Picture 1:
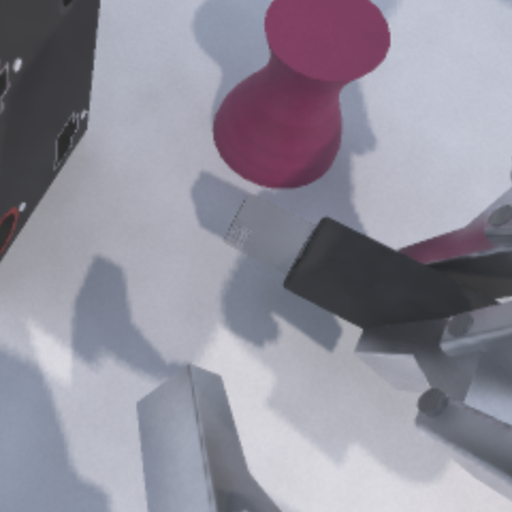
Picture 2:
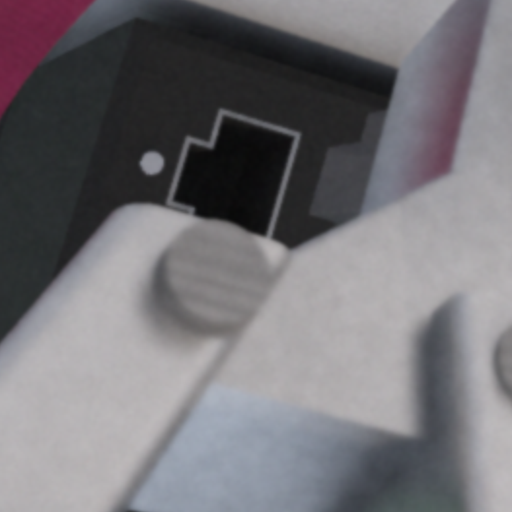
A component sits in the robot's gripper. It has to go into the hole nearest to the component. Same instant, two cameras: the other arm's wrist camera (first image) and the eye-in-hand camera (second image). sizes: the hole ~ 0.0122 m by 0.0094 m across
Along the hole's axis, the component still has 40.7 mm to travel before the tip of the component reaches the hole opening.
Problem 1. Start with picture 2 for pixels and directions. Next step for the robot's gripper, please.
Shift the component 2.7 mm up in the image and 1.3 mm farther from the camera. Then guide it straight in.
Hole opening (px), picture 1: [64, 141]
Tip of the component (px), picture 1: [235, 217]
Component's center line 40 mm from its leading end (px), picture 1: [420, 311]
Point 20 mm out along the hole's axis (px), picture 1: [144, 181]
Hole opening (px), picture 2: [240, 189]
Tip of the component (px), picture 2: [385, 202]
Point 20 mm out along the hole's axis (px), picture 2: [309, 178]
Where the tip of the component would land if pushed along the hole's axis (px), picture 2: [230, 220]
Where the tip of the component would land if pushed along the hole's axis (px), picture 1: [64, 134]
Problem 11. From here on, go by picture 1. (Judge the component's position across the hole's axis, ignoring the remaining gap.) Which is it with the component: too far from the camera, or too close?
Too close to the camera, 2.5 mm.
